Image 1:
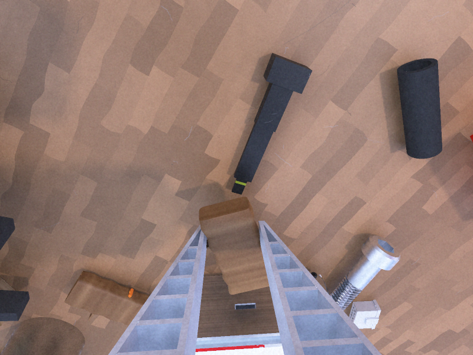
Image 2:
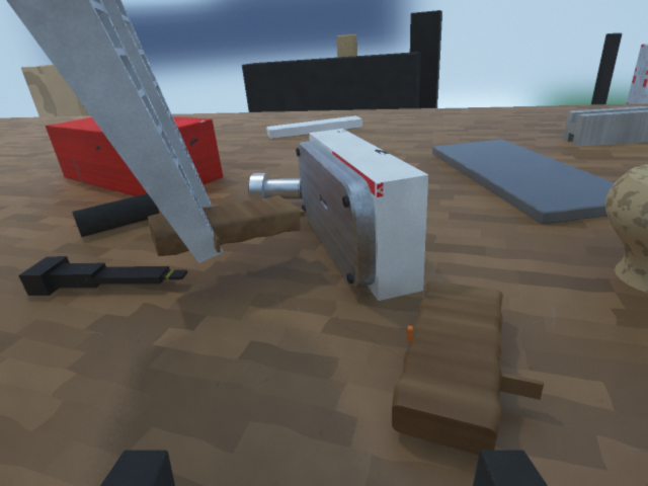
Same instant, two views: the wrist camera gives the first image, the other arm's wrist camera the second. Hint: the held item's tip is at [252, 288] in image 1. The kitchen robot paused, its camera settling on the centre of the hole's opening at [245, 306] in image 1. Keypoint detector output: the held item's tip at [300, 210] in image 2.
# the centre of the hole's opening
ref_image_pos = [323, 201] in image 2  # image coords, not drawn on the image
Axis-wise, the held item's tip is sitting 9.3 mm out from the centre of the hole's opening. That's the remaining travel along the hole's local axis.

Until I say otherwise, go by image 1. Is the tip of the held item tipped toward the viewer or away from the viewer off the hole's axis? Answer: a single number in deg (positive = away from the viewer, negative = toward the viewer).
+6

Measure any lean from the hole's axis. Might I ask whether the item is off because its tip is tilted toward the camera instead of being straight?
No

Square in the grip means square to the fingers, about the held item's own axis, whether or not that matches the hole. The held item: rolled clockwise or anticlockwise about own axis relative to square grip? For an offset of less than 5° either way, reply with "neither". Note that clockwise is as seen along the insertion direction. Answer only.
neither

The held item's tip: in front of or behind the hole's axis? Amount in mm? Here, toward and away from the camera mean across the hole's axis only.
3.9 mm behind

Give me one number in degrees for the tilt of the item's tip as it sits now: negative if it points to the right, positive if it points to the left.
-12°

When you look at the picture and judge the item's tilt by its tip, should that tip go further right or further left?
The tip should go further left.

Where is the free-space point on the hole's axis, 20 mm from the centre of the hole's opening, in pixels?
[244, 280]

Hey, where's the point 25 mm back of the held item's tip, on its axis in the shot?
[241, 258]

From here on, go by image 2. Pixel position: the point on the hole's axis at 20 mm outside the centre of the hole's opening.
[275, 209]

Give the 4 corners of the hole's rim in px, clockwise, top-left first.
[319, 195], [326, 203], [327, 209], [320, 200]

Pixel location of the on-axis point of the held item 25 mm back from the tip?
[242, 220]

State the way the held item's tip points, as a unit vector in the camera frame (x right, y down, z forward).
[0.89, -0.19, 0.42]

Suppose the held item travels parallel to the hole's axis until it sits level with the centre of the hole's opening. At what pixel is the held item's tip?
[321, 206]

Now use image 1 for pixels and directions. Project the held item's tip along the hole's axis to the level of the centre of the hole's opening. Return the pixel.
[252, 300]

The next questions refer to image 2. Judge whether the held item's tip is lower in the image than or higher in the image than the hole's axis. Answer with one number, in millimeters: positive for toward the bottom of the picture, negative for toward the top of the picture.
+1.8

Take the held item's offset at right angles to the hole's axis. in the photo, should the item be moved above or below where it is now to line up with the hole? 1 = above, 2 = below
1

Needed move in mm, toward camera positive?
5.2 mm

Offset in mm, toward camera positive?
-5.2 mm
